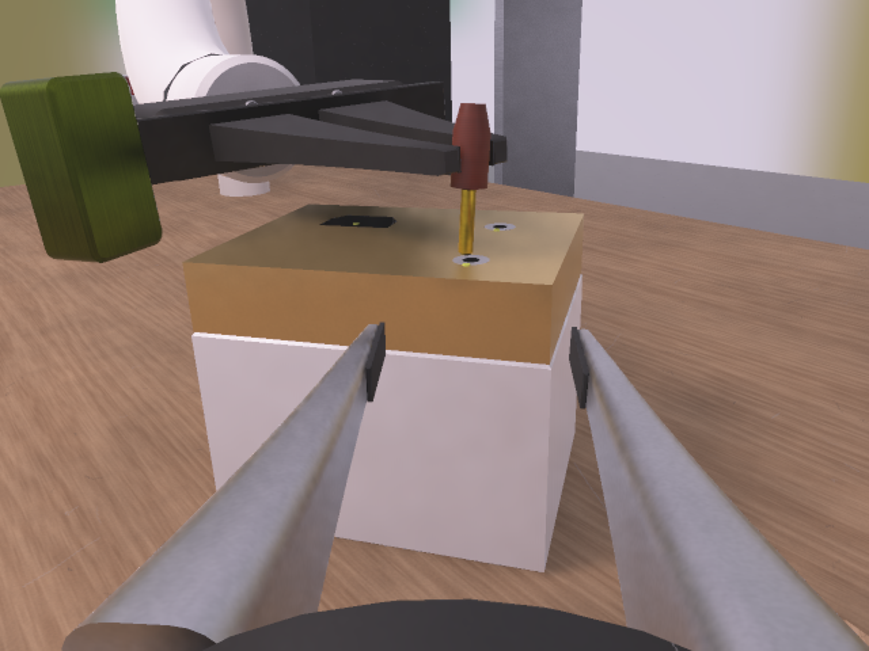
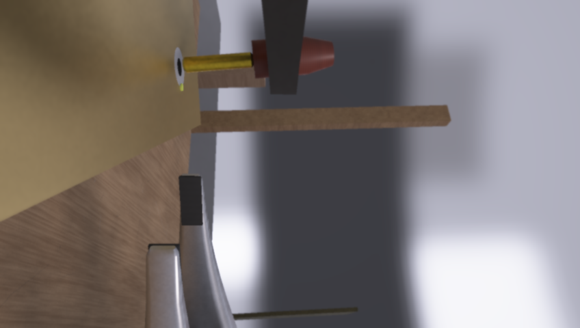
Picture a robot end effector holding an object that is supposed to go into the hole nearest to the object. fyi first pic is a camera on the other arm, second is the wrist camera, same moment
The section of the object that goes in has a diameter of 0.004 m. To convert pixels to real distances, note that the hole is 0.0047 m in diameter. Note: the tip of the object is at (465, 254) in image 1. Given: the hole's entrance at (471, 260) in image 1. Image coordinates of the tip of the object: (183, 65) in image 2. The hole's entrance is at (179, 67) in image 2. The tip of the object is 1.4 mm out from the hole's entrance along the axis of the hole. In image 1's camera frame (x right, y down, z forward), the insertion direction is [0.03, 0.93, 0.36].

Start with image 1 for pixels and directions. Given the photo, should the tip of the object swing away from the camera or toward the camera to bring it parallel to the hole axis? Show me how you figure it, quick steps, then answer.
If it were straight, the object would be seen about 75° from end-on
It's seen about 77° from end-on
Its rear end leans 77 - 75 = 2° away from the camera, so its tip points toward the camera
=> away
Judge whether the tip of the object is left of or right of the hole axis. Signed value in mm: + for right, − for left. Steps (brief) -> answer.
Tip at (465, 254), hole at (471, 260)
Gap along the axis ≈ 1.4 mm
Pushed straight in, it lands at (465, 259)
Its miss has a component of 5.5 px left
Scale that way ≈ 3.71 px/mm
Offset = 5.5 / 3.71 = 1.5 mm
=> -1.5
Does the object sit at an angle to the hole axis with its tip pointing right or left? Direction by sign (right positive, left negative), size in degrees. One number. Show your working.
Tip at (465, 254)
30 mm back along its center line: (471, 139)
If it were straight, that would be at (464, 140)
The difference has a component of 7.2 px right
At about 3.92 px/mm, that's 7.2 / 3.92 = 1.8 mm
Its rear end leans asin(1.8 / 30) = 3° that way, so its tip points left
=> -3
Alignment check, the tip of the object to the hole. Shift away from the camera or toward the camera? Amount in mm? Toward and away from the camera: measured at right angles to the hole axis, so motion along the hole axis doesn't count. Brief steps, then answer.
Image 1: tip at (465, 254), hole at (471, 260)
Image 2: tip at (183, 65), hole at (179, 67)
Let g be the gap along the axis, d the offset away from image 1's camera, and s the offset to the right in image 1
s ≈ -1.5 mm
In image 1 it looks 1.6 mm out along the axis: 0.96 g + 0.27 d = 1.6
In image 2 it looks -0.5 mm across the axis (down is positive): -0.98 d - 0.18 s = -0.5
Solving: g = 1.4 mm, d = 0.8 mm
=> toward, 0.8 mm
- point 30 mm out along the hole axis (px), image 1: (470, 146)
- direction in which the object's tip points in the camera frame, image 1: [-0.04, 0.95, 0.32]
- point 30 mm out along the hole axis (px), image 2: (293, 65)
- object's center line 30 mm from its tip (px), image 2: (298, 56)
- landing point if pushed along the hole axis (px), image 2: (177, 65)
